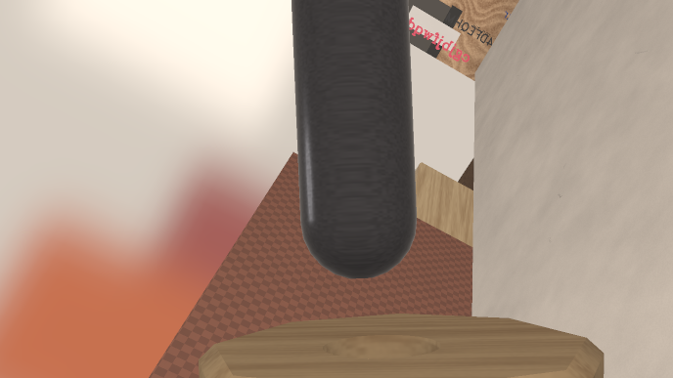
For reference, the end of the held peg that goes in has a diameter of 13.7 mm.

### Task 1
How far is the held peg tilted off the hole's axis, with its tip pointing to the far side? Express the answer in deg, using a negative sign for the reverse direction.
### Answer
-4.6
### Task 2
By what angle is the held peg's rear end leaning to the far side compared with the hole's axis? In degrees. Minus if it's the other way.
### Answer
4.6
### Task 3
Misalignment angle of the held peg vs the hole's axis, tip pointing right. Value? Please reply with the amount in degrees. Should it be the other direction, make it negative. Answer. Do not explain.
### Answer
0.9
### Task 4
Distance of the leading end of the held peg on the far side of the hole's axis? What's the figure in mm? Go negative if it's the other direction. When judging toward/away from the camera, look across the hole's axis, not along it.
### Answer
-0.7
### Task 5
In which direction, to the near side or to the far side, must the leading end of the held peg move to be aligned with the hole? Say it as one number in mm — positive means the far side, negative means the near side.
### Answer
0.7
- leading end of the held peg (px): [361, 278]
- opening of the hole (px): [382, 345]
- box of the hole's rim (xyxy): [322, 334, 441, 358]
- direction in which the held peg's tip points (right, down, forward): [0.04, 1.00, 0.02]
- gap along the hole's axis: 8.3 mm
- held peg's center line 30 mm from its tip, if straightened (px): [354, 16]
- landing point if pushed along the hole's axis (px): [363, 347]
